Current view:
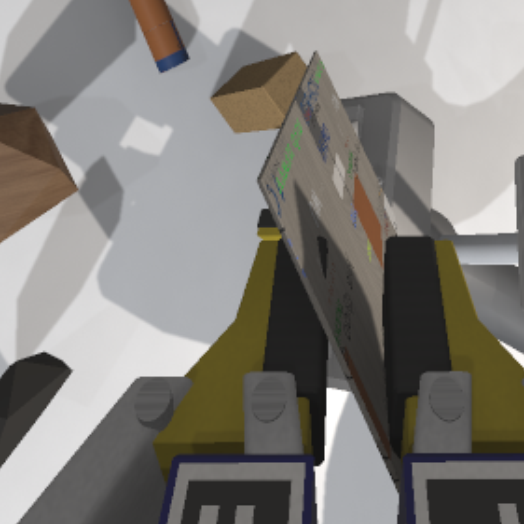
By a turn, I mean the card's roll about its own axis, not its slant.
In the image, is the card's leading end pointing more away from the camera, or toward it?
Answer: away
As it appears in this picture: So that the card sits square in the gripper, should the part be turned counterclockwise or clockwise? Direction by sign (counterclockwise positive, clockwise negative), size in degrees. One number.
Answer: -26
